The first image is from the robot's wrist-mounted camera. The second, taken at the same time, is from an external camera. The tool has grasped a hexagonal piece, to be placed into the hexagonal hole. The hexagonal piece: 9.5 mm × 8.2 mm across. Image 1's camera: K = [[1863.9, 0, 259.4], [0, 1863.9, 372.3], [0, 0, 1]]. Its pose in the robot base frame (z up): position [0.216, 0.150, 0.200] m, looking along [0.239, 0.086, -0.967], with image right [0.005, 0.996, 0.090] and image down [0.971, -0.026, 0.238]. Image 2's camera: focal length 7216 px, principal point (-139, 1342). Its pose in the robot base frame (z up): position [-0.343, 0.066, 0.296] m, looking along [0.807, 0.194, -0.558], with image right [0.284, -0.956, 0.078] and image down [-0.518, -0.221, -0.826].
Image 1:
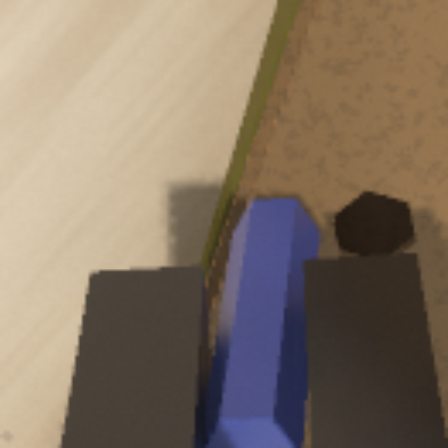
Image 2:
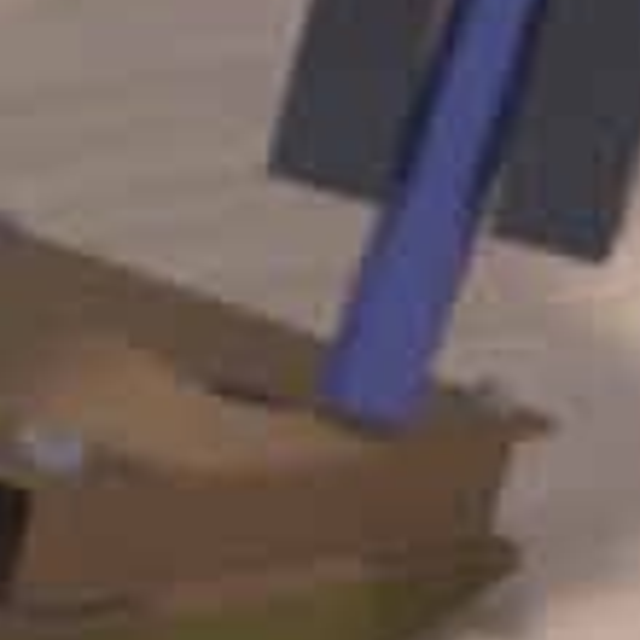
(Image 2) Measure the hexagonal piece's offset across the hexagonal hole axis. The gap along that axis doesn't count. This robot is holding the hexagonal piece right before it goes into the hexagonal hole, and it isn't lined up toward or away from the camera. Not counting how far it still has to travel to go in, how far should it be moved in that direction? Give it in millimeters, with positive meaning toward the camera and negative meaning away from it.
-2.2 mm

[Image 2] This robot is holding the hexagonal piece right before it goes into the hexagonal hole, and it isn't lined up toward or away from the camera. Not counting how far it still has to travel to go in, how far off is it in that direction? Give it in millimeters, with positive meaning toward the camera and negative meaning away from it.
+2.2 mm

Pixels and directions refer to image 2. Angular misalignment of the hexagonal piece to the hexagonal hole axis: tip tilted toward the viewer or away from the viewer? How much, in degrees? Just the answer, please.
toward, 1.6 deg

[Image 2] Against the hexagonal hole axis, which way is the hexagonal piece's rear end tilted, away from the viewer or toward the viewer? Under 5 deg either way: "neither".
neither

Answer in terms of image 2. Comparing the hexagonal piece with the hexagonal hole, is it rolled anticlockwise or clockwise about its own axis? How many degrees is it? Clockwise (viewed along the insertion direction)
anticlockwise, 21.2 deg

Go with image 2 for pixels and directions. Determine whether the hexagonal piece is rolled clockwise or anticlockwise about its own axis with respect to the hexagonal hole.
anticlockwise

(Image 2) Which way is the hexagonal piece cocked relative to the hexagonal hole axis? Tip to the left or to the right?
left

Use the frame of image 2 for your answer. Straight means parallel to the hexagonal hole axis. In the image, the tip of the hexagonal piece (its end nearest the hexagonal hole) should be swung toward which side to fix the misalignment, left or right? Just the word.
right

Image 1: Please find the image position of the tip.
(276, 232)

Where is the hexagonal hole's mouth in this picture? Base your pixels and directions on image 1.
(374, 229)

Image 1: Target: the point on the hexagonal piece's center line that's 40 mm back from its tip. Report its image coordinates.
(251, 441)

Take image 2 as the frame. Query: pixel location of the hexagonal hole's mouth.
(248, 396)

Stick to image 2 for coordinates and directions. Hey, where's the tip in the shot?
(364, 407)

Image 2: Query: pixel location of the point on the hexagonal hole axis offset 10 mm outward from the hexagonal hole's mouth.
(276, 291)

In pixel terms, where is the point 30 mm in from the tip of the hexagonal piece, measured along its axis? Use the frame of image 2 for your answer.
(472, 95)

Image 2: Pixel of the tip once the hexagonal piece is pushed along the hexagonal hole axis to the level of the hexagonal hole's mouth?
(358, 430)

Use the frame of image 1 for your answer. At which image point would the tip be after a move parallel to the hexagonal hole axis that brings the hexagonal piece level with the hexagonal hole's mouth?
(276, 223)
